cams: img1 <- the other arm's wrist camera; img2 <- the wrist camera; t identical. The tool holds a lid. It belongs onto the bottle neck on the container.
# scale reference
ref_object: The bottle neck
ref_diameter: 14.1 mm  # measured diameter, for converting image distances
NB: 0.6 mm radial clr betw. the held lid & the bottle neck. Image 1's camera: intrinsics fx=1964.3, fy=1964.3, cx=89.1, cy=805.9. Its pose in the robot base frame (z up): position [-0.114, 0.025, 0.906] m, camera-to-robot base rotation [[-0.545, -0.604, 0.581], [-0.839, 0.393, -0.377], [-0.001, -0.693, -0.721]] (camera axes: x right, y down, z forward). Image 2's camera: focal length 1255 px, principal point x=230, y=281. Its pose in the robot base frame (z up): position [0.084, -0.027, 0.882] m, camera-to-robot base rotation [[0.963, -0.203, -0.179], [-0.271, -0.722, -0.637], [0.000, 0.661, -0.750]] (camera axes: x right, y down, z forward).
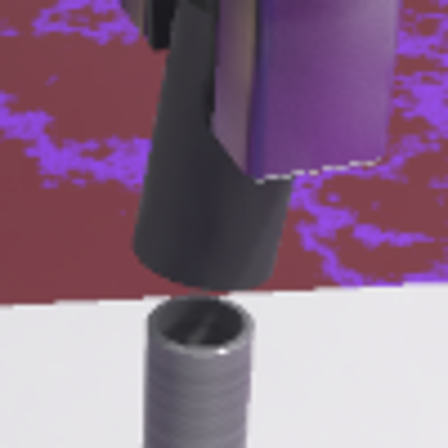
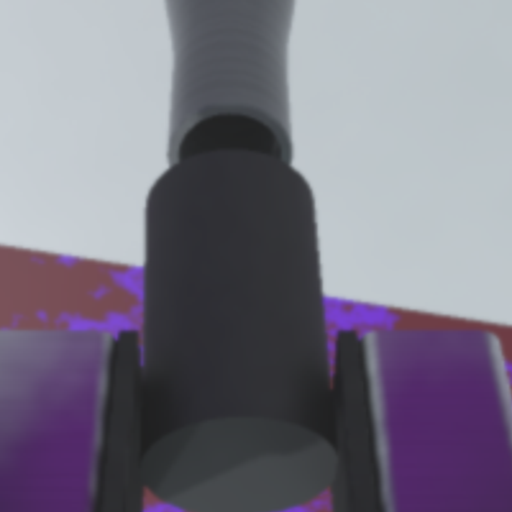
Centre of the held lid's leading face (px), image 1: x=202, y=258
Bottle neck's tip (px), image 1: x=200, y=322
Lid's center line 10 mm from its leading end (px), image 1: x=218, y=182
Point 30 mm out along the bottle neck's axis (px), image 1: x=210, y=99
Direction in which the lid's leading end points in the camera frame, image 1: [-0.16, 0.74, 0.66]
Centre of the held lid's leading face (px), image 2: x=230, y=207
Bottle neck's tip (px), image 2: x=229, y=156
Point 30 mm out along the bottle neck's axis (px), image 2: x=229, y=344
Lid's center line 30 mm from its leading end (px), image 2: x=238, y=452
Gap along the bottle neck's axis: 0.92 cm
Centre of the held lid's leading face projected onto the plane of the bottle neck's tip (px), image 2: x=230, y=155
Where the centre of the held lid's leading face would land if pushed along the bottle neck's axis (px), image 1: x=199, y=322

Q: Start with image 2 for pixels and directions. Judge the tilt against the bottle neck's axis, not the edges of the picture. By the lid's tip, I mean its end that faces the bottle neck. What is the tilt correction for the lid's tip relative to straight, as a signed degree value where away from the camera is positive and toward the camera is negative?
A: +10°

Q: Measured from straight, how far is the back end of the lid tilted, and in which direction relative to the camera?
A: 10°, away from the camera

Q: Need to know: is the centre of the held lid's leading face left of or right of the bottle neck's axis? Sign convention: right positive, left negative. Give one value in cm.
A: 0.00

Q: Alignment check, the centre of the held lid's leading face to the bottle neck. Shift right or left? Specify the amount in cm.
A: 0.00 cm

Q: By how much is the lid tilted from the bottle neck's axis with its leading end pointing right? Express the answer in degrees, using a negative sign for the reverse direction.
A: -2

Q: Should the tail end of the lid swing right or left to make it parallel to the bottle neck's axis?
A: Left
